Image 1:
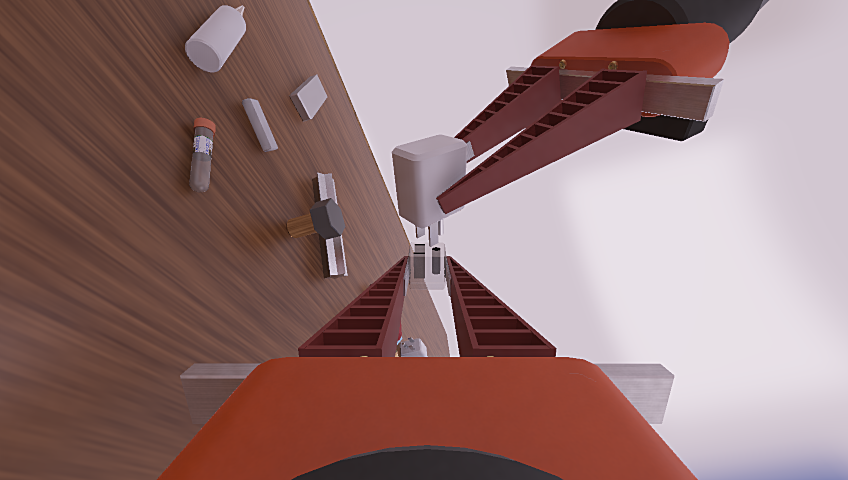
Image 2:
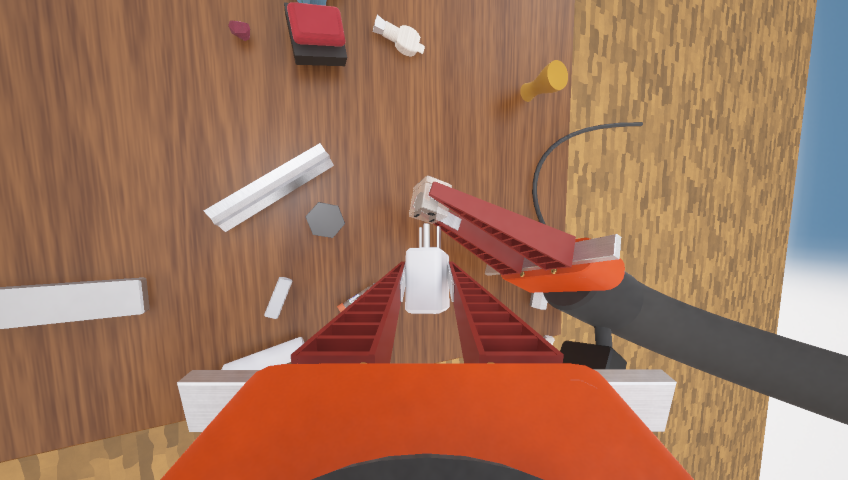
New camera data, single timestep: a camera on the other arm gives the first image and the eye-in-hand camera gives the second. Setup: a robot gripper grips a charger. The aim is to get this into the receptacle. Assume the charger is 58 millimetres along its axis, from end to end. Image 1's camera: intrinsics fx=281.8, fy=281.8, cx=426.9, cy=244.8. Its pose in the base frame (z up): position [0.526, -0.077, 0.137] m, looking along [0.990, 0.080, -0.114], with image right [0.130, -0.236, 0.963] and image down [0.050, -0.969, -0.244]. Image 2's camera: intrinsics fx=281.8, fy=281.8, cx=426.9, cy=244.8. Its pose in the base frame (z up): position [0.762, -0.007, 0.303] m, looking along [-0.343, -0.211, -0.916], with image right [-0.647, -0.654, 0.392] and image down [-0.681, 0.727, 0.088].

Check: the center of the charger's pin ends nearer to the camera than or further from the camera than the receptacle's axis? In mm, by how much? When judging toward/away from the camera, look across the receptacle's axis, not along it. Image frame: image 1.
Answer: 0 mm
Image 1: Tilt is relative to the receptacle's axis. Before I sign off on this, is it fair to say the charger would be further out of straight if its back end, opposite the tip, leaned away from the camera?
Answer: No
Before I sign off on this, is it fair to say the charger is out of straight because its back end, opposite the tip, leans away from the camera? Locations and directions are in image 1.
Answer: No
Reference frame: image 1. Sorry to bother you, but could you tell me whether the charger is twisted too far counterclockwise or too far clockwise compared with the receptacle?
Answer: Counterclockwise
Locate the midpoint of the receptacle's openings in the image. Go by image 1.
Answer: [427, 249]
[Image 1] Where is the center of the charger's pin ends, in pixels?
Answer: [433, 237]
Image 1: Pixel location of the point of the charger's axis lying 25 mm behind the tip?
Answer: [431, 202]
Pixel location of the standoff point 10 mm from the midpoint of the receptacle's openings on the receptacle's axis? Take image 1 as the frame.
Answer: [427, 234]
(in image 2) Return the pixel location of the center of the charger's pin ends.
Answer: [428, 225]
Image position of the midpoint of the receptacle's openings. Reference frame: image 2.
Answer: [427, 216]
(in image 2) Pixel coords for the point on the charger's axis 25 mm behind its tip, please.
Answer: [428, 261]
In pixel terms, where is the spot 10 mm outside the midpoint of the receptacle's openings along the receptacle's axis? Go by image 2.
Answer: [425, 229]
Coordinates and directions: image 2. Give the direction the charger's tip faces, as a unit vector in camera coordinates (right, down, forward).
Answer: [0.00, -0.99, 0.15]
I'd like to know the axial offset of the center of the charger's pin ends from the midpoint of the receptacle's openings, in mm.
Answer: 8
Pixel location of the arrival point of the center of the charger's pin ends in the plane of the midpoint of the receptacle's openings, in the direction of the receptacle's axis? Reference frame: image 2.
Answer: [430, 215]
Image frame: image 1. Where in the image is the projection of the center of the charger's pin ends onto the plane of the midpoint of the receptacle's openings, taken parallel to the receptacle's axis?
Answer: [433, 249]
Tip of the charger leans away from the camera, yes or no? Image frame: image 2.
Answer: No
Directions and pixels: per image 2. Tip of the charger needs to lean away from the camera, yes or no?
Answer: Yes
